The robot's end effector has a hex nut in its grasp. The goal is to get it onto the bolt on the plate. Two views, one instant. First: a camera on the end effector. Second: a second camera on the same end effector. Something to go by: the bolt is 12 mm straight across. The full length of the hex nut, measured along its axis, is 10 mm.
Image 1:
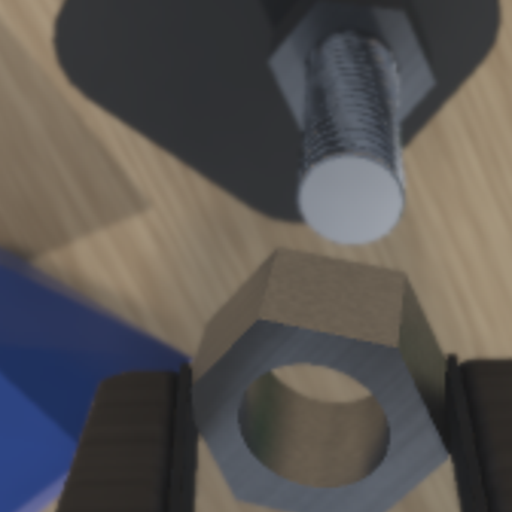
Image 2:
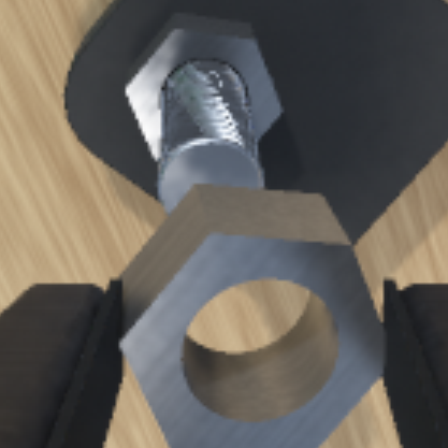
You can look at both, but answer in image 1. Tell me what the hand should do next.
Tilt the hex nut's rear end 6° right, pivoting on its leading end. Shift the hex nut 2.0 mm right. Then push it straight on.
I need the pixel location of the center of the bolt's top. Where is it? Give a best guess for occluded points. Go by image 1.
[351, 201]
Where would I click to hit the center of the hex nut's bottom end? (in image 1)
[328, 345]
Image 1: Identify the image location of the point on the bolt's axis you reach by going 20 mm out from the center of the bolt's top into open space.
[350, 320]
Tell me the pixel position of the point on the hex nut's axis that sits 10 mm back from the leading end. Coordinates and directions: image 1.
[313, 425]
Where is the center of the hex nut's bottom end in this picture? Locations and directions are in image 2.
[240, 289]
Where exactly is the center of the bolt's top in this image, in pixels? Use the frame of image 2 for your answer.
[210, 189]
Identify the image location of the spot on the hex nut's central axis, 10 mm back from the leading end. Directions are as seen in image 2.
[260, 350]
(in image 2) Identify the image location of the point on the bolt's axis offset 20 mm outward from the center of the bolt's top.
[216, 275]
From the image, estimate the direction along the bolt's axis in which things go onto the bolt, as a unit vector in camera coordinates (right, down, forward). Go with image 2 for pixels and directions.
[-0.07, -0.27, 0.96]
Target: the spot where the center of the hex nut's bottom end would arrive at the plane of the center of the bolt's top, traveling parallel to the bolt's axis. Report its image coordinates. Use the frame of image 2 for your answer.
[229, 186]
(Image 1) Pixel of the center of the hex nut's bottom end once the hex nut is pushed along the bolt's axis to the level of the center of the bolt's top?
[332, 203]
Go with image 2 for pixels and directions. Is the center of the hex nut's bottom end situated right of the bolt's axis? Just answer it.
Yes
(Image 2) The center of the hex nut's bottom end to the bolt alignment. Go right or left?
Left
